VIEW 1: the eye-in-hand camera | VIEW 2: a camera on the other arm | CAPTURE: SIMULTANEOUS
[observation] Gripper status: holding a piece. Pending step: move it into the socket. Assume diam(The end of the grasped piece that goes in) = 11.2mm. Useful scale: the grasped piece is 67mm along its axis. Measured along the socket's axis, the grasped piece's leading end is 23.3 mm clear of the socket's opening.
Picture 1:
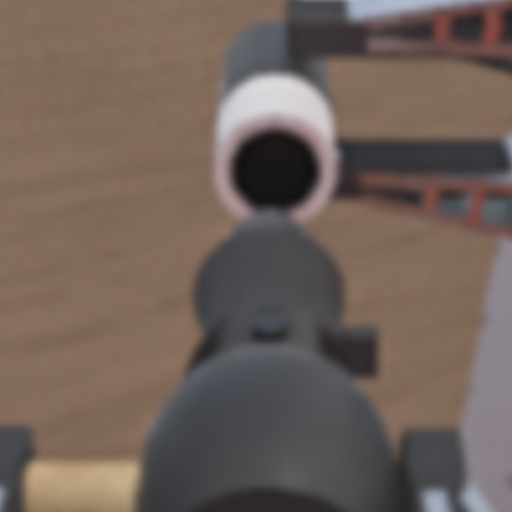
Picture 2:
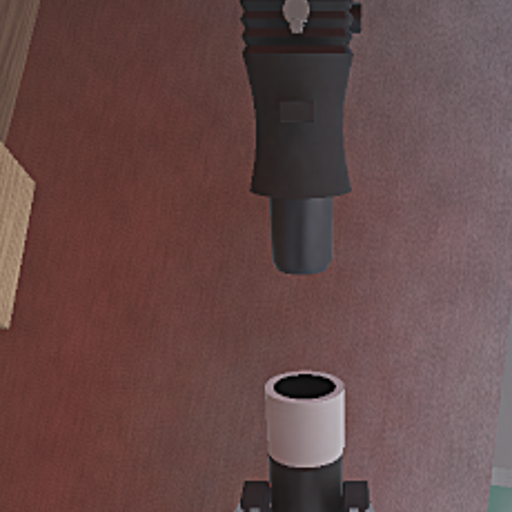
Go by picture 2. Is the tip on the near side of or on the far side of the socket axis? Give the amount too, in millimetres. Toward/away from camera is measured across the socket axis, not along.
0.7 mm to the far side

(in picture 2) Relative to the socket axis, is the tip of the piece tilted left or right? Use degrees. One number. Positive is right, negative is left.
0
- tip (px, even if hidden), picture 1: (269, 247)
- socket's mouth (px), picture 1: (274, 171)
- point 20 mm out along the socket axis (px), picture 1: (274, 235)
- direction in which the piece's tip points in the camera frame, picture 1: [0.02, -0.57, 0.82]
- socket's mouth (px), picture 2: (304, 386)
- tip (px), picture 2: (302, 267)
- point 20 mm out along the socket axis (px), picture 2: (302, 287)
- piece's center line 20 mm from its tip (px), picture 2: (299, 147)
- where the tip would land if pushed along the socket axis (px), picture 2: (304, 385)
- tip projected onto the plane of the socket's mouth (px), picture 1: (269, 171)
